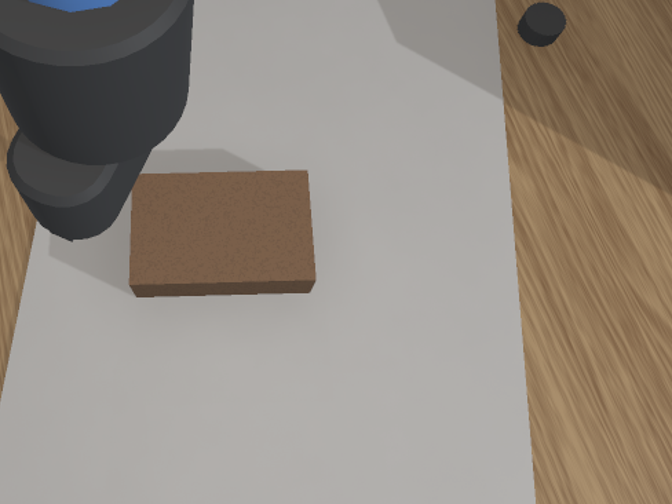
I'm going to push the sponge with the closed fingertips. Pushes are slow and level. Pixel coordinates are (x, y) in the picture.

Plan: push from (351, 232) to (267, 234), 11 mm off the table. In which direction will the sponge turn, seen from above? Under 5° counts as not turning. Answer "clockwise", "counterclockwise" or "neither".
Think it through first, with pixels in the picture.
In the picture, it goes mostly left.
The center of mass is at (221, 233).
The push's line passes through the center of mass.
Pushing left, through the center of mass, slides it with almost no turn.
Answer: neither
